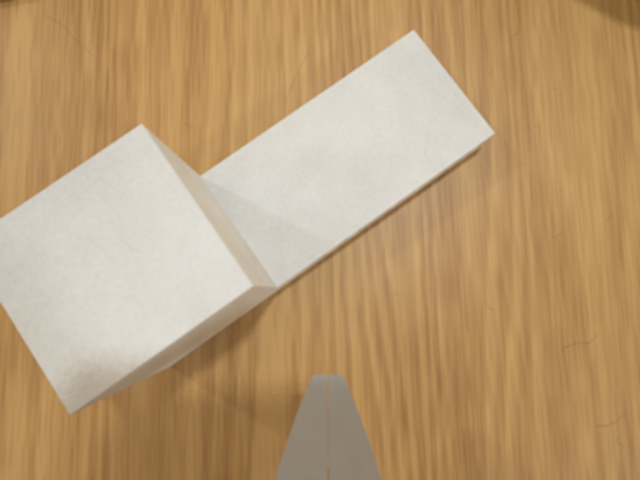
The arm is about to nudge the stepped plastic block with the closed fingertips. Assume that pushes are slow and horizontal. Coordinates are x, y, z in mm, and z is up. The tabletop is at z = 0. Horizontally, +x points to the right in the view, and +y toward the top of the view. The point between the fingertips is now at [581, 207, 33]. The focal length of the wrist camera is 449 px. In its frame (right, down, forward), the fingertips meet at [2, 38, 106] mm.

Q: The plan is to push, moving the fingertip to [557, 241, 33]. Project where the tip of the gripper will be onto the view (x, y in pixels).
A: [228, 257]

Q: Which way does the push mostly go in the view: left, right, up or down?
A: up

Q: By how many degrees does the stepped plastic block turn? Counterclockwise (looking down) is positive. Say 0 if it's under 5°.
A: 0

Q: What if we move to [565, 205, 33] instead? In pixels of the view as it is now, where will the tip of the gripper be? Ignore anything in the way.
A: [258, 407]

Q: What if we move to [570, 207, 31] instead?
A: [280, 397]

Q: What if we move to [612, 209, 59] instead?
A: [501, 426]

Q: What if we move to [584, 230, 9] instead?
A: [338, 298]

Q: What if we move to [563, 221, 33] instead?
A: [254, 339]
